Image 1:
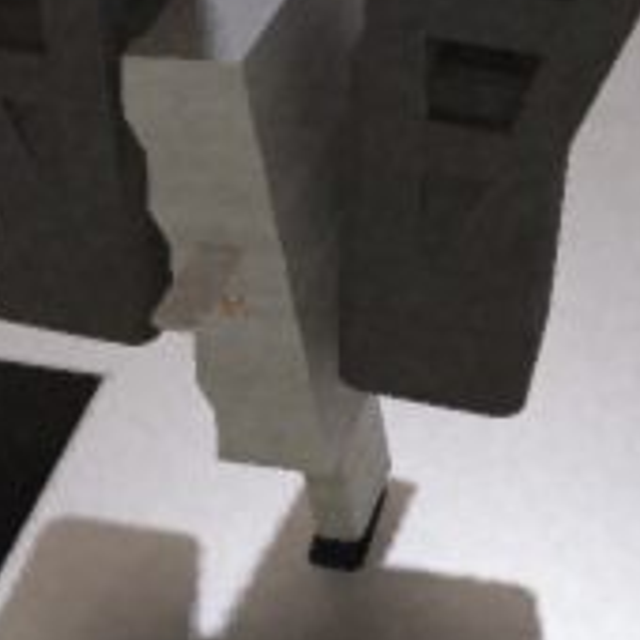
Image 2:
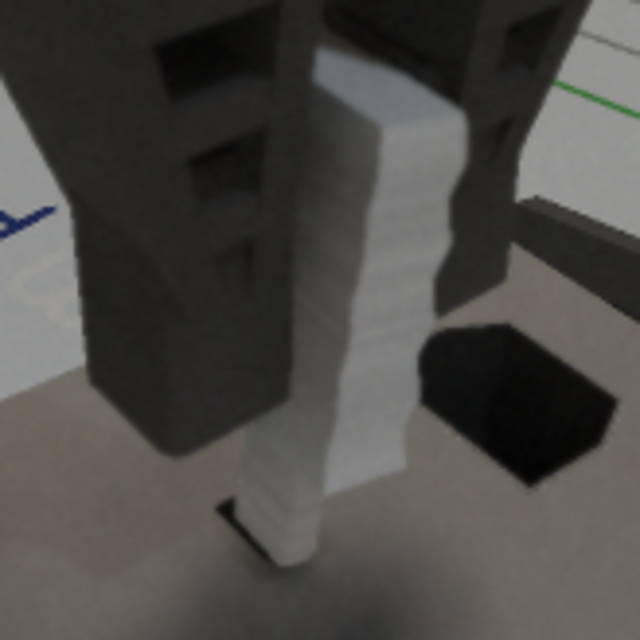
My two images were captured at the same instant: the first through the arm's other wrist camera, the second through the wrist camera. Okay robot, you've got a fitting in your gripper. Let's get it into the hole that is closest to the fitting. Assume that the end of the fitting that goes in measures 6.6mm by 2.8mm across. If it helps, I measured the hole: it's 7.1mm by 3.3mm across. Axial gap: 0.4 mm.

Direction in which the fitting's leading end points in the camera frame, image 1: [0.16, 0.82, 0.56]
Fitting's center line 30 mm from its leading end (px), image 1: (261, 63)
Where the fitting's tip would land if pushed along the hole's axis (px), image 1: (355, 504)
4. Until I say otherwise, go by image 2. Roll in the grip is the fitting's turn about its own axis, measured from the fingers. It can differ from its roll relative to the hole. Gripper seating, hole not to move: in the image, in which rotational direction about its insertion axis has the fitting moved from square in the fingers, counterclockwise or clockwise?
Clockwise
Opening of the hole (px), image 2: (259, 526)
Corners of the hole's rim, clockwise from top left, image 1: (335, 476), (390, 484), (361, 574), (303, 564)
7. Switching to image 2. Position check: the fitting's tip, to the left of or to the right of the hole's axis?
Right
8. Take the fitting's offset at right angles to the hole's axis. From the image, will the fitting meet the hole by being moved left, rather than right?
Yes
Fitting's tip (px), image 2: (273, 535)
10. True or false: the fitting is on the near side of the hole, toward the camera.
True
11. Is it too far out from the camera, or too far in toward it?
Too far in toward the camera, 1.2 mm.
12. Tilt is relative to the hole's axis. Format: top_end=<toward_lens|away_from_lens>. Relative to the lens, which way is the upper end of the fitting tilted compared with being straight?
top_end=away_from_lens
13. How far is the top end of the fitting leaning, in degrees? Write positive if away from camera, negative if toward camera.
+6°
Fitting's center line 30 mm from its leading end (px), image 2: (333, 146)
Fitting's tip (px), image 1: (354, 499)
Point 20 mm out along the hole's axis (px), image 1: (338, 248)
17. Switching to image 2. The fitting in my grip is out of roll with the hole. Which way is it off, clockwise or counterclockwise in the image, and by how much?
Clockwise, by 5°.
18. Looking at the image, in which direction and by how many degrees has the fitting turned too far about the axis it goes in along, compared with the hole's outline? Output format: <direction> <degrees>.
clockwise 5
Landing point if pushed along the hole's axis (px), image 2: (273, 539)
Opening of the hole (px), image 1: (347, 523)
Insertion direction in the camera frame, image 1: [0.03, 0.82, 0.57]
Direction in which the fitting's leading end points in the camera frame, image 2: [-0.15, 0.88, 0.44]
